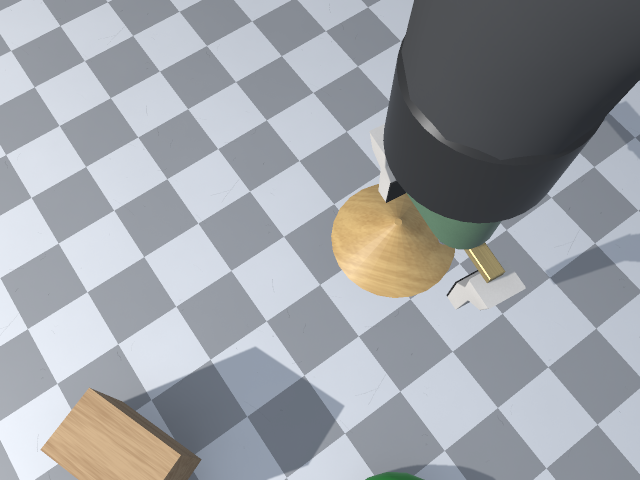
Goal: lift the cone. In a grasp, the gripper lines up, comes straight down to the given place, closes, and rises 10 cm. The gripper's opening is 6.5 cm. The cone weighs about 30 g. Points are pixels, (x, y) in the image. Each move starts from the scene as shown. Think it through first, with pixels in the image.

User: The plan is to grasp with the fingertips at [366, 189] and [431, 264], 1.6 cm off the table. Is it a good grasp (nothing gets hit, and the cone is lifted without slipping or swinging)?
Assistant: Way in: clear.
The fingers overlap it by 1.1 cm from their tips.
They meet a corner or a slope.
That's too steep for friction to hold.
Answer: No.

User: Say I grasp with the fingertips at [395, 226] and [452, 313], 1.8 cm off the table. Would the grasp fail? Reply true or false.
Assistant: Way in: a finger hits the cone at [399, 218].
Answer: true
